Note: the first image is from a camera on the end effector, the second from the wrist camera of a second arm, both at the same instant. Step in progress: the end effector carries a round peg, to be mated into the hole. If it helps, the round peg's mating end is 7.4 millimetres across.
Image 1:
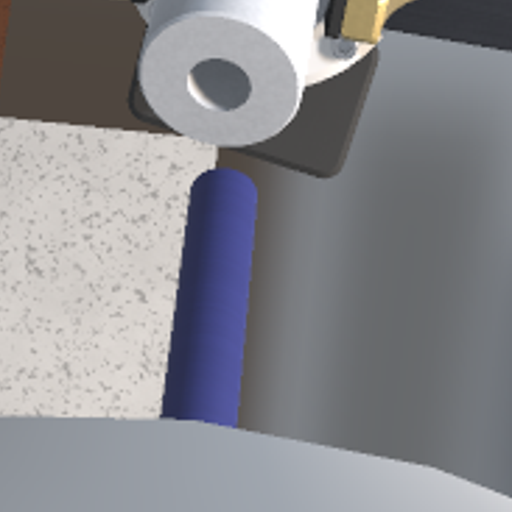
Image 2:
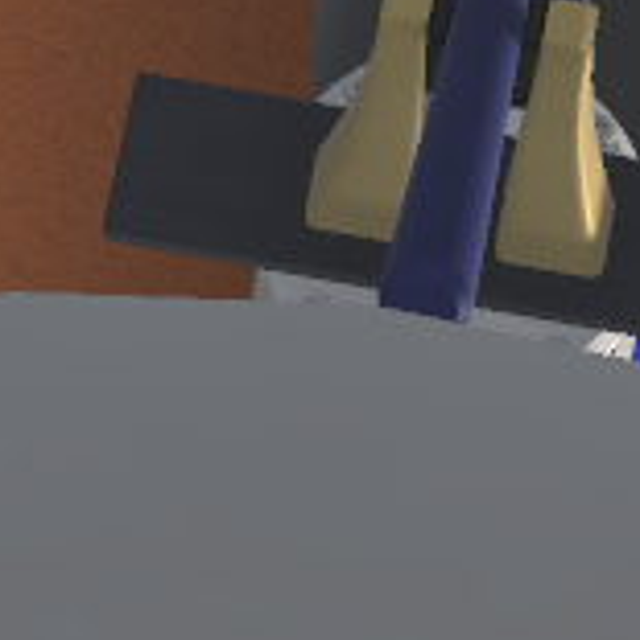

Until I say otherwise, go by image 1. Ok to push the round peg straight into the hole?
Not yet. Tilt the round peg's tail end 3.7° left and 4.5° away from the camera, pivoting on its tip. Move the round peg 3.0 mm left and 3.0 mm away from the camera. Then push it straight in.
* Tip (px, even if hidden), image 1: (224, 187)
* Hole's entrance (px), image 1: (219, 85)
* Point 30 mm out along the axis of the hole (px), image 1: (175, 282)
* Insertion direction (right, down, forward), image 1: [0.17, -0.89, 0.43]
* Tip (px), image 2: (423, 310)
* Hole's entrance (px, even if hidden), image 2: (364, 433)
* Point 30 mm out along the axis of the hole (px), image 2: (395, 191)
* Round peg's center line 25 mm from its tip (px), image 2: (456, 162)
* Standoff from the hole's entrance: 18.3 mm
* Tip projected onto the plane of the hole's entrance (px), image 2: (408, 470)
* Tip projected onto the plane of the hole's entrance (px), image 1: (248, 71)
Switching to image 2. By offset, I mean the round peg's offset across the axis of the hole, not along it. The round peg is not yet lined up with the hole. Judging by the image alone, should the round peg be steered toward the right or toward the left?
Toward the left
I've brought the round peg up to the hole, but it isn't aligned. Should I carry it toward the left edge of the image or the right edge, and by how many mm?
The left edge, 3.2 mm
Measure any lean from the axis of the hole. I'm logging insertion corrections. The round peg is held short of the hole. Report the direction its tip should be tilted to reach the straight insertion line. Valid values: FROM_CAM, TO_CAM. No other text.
FROM_CAM
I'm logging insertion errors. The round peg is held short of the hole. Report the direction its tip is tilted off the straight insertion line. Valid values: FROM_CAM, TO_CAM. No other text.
TO_CAM
